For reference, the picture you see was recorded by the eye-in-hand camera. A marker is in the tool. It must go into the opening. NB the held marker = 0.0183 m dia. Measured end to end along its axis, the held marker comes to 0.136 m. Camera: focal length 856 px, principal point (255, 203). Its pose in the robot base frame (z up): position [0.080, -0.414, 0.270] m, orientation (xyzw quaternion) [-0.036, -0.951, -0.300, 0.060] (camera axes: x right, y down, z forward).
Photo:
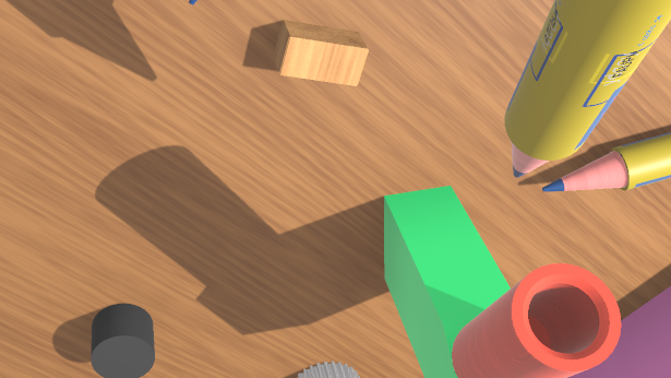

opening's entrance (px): (566, 316)
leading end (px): (517, 174)
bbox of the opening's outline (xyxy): [530, 281, 602, 352]
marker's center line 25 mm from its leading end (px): (538, 135)
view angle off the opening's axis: 23 degrees
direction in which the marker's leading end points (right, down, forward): [0.09, 0.32, 0.94]
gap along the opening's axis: 14 mm
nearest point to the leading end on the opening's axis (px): (586, 304)
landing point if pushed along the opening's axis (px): (501, 193)

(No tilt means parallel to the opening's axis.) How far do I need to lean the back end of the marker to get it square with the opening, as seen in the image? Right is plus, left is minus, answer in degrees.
5°

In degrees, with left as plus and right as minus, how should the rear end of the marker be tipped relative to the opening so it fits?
-5°

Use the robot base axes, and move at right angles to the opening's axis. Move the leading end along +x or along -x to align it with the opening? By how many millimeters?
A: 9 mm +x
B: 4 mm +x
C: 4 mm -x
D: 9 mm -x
D

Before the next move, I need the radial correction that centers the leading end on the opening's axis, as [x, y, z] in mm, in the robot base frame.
[-9.1, 20.4, 29.2]

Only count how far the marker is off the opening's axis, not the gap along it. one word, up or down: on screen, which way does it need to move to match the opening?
down

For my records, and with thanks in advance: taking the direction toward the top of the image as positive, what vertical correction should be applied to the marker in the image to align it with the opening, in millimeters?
-34 mm

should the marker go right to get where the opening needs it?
yes

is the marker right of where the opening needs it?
no

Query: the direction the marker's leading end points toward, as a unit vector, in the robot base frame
[-0.14, 0.81, -0.57]
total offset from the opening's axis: 37 mm
